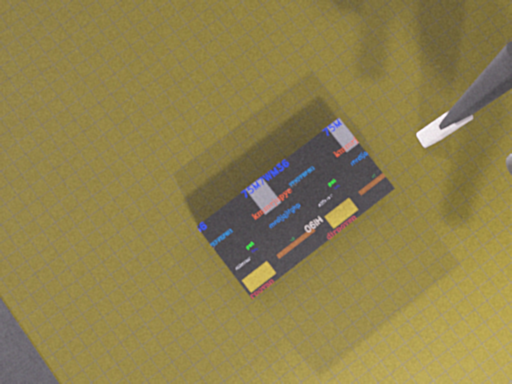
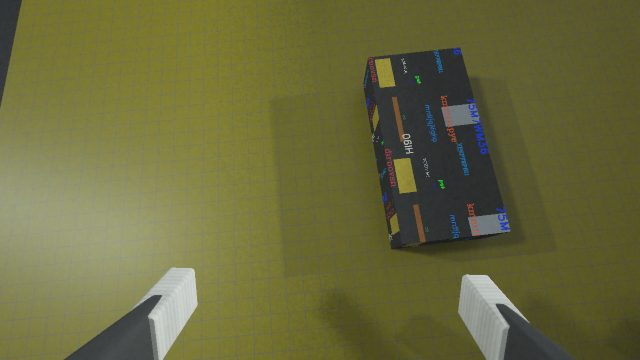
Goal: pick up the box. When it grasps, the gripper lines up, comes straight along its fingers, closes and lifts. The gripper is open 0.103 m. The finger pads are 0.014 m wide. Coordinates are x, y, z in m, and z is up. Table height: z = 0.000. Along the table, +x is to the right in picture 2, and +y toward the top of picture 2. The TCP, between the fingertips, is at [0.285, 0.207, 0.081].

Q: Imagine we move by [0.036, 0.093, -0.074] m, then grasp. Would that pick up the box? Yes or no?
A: No

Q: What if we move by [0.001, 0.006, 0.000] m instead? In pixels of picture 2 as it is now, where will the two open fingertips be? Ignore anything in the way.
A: [200, 272] and [460, 279]

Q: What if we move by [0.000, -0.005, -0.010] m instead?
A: [204, 300] and [451, 306]

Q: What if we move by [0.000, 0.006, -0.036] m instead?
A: [224, 274] and [430, 279]

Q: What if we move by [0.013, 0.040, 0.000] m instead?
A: [235, 190] and [479, 194]

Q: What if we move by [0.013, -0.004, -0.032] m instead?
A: [247, 294] and [463, 300]

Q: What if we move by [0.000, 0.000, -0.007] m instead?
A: [202, 287] and [453, 293]

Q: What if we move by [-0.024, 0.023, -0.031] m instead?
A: [176, 237] and [381, 241]

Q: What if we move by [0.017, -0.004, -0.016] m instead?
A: [247, 295] and [485, 301]
